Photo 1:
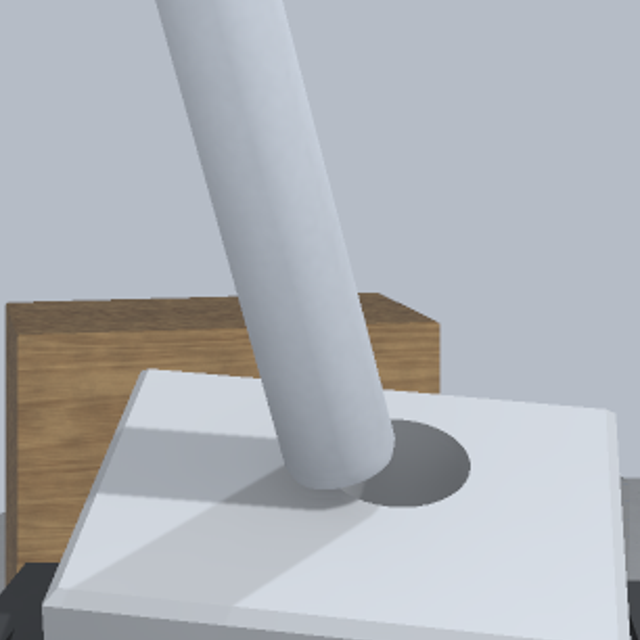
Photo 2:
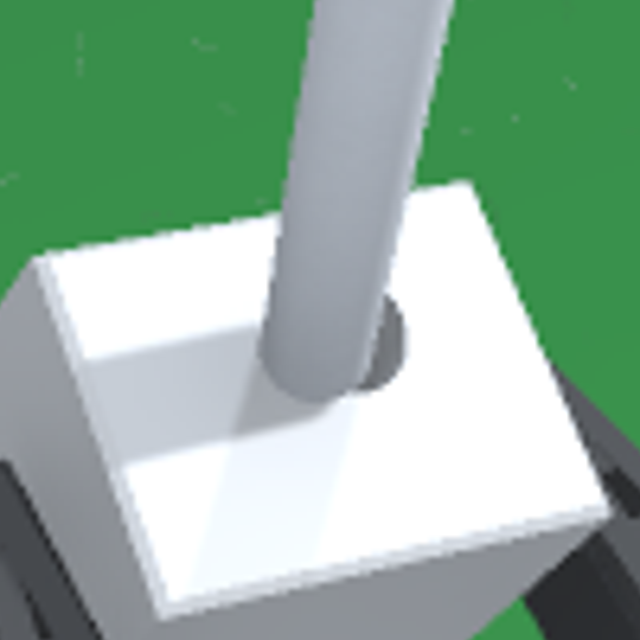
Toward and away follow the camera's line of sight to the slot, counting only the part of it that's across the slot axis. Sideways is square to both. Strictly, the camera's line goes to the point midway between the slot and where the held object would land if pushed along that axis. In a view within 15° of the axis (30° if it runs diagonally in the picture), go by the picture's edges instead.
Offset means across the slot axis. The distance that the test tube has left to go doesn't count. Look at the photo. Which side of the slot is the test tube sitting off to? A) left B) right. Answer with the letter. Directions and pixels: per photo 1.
A
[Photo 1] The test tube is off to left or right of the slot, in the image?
Left
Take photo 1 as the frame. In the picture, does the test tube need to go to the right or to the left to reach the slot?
It needs to go to the right.
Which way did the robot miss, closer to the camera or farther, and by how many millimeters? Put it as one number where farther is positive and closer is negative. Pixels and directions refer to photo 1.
-2.0 mm
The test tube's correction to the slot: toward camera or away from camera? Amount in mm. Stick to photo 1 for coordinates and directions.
Away from camera, 2.0 mm.
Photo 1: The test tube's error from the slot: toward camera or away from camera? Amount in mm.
Toward camera, 2.0 mm.
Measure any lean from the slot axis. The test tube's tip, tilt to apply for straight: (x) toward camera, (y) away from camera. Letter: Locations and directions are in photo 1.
y
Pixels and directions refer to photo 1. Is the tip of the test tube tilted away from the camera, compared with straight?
No
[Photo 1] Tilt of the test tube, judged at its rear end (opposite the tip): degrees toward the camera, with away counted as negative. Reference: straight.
-7.2°
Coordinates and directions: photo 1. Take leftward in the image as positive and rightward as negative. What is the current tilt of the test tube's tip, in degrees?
-15.1°
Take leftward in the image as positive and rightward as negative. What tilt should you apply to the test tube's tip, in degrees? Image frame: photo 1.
15.1°
